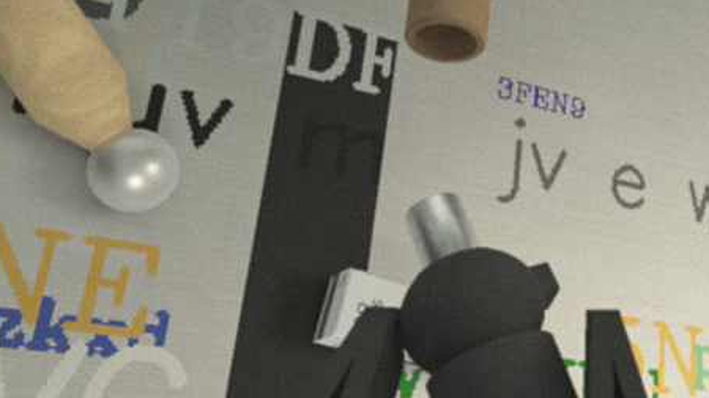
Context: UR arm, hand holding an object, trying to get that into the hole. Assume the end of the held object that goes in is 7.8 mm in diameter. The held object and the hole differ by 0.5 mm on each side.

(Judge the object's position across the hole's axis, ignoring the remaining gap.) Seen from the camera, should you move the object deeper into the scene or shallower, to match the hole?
Shallower

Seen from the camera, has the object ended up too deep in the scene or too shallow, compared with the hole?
Too deep

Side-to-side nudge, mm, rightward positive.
-0.7 mm

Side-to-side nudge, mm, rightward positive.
-0.7 mm

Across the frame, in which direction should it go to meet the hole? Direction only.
left

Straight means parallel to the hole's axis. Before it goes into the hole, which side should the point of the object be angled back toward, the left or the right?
It should be angled back toward the right.
